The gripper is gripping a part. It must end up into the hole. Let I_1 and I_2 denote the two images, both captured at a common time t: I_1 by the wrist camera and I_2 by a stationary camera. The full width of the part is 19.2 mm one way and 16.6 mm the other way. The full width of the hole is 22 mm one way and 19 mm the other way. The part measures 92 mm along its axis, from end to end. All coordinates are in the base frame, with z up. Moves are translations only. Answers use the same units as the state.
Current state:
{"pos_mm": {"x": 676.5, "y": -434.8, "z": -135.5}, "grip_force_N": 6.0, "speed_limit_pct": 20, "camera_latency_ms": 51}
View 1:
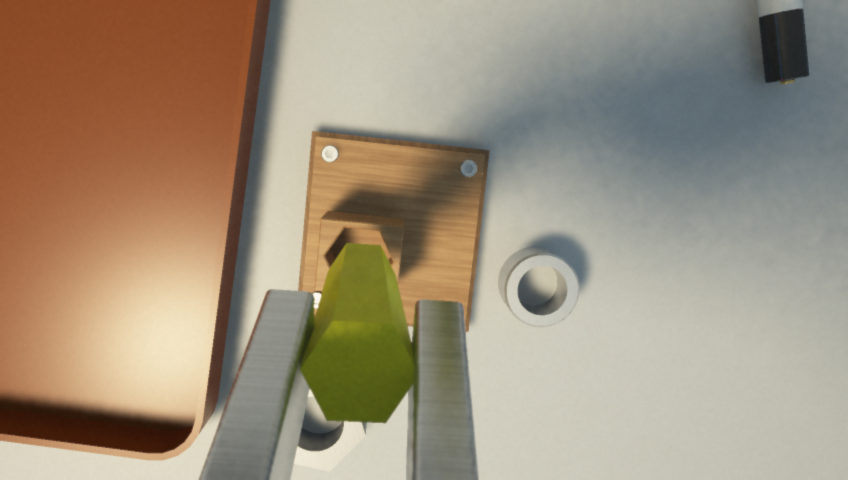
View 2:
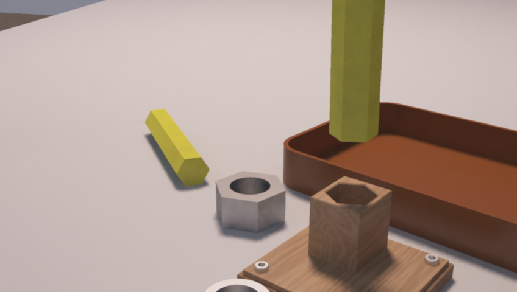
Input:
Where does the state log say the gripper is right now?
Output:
{"x": 676.5, "y": -434.8, "z": -135.5}

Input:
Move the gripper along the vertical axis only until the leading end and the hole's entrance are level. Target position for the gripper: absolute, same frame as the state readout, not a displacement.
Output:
{"x": 676.5, "y": -434.8, "z": -162.7}

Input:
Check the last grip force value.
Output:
6.0 N
